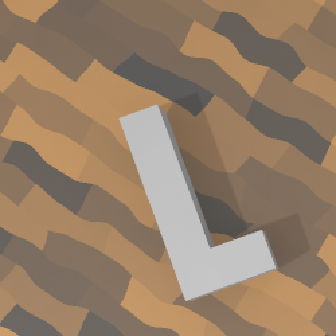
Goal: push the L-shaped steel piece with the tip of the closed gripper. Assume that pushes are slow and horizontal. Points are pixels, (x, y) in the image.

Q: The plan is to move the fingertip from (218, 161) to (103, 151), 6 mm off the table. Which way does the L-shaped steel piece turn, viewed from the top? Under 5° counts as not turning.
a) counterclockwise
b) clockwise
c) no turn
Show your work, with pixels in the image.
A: In the image, it goes mostly left.
The center of mass is at (190, 216).
The push's line passes above the center of mass.
Pushing left, above the center of mass, turns it counterclockwise.
Answer: a
